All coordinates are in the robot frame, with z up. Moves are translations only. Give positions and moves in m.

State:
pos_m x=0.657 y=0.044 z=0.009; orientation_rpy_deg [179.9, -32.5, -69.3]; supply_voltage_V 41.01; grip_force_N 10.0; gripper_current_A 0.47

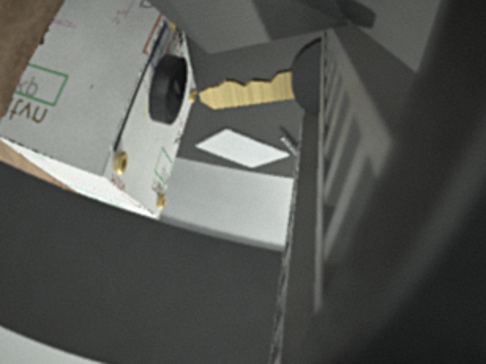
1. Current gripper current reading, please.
0.47 A
